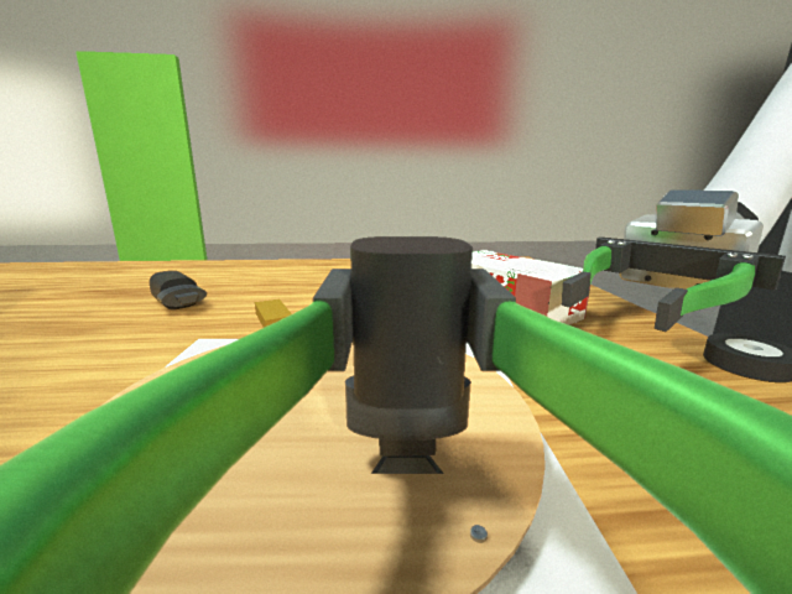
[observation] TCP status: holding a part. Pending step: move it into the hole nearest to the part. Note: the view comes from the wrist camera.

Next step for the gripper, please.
It's lined up and straight, so slide it straight in.
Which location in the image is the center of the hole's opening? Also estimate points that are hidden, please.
(406, 462)
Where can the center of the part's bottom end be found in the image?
(406, 448)
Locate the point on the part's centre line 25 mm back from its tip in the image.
(408, 373)
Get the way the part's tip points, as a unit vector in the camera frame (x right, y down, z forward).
[-0.01, 0.96, 0.29]
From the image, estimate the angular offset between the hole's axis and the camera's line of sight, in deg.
49
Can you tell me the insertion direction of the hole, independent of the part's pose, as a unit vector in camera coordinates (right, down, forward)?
[-0.01, 0.96, 0.29]
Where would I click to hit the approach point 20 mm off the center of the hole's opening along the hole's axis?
(407, 404)
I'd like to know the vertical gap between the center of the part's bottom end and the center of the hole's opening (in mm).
4.9
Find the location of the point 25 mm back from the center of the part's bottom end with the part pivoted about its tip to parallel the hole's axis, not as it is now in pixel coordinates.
(408, 373)
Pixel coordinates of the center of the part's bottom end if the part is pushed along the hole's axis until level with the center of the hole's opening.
(406, 462)
